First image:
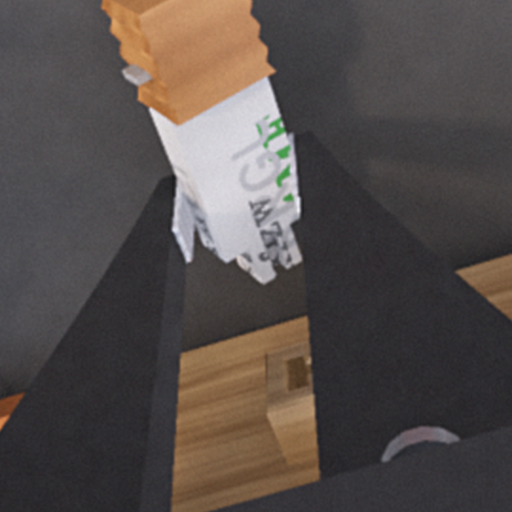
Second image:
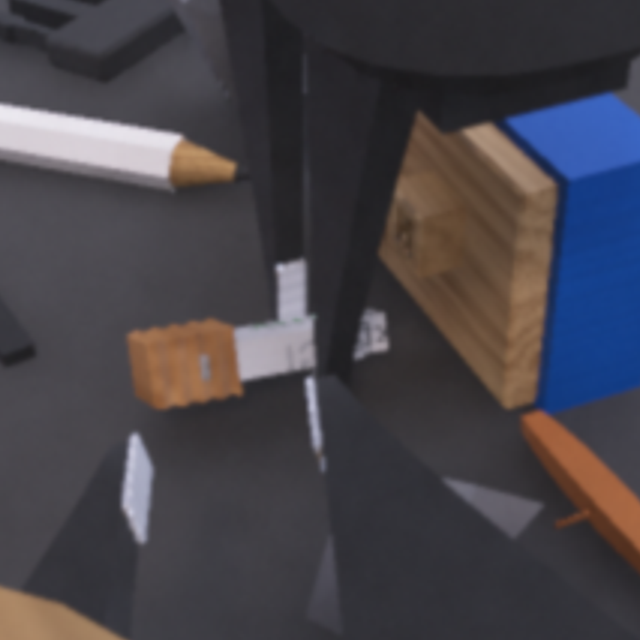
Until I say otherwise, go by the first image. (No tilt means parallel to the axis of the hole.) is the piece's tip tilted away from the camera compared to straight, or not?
yes
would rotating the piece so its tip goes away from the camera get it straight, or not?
no
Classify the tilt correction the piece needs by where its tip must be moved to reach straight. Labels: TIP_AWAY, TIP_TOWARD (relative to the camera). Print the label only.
TIP_TOWARD
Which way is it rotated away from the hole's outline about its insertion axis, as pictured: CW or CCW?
CCW
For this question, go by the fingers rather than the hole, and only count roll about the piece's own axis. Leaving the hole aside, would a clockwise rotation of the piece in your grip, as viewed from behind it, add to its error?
No
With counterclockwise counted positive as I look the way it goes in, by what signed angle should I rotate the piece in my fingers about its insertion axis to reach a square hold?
-29°
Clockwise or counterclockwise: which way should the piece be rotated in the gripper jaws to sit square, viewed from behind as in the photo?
Clockwise
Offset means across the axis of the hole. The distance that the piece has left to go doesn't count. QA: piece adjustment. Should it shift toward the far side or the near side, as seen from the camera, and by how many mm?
Near side, 15.9 mm
